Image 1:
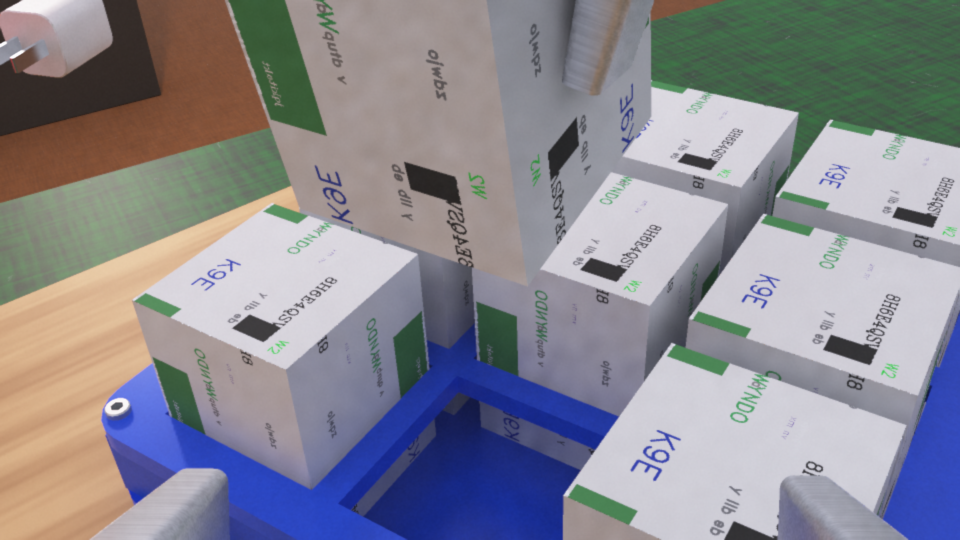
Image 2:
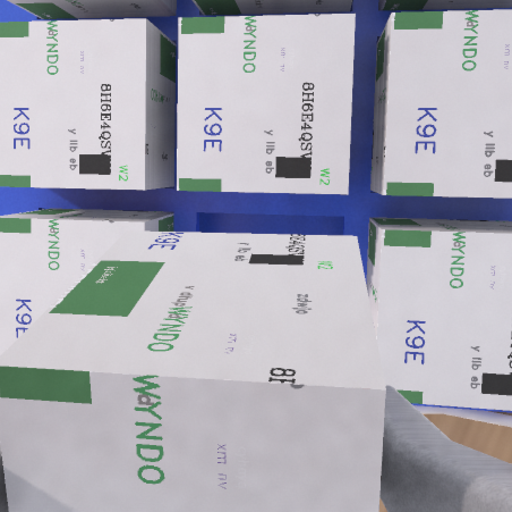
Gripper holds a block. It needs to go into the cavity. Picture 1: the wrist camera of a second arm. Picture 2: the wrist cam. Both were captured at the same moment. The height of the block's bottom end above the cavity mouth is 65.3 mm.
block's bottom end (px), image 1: (478, 162)
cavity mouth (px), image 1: (486, 474)
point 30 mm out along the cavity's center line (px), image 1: (479, 352)
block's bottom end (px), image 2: (239, 339)
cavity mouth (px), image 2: (267, 287)
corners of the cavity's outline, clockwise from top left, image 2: (196, 212), (344, 216), (338, 363), (194, 353)
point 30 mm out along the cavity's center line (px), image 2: (257, 310)
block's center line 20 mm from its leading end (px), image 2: (223, 397)
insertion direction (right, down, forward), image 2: [0.18, -0.10, 0.98]
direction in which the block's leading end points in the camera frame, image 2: [0.18, -0.28, 0.94]
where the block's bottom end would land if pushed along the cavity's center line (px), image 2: (267, 278)
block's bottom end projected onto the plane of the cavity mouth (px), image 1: (493, 465)
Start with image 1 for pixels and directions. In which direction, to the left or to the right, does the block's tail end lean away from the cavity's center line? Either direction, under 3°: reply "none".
left
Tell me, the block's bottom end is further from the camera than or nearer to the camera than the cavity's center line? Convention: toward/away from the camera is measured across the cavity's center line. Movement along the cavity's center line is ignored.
further
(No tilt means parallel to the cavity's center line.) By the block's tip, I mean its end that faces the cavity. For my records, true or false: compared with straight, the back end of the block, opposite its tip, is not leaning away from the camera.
True
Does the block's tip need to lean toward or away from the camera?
It needs to lean toward the camera.
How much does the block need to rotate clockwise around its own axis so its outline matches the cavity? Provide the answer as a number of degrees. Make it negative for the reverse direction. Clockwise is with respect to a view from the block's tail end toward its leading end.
1
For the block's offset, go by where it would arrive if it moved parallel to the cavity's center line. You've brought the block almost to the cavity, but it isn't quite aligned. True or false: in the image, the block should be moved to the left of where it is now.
True
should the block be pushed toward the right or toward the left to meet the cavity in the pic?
toward the left
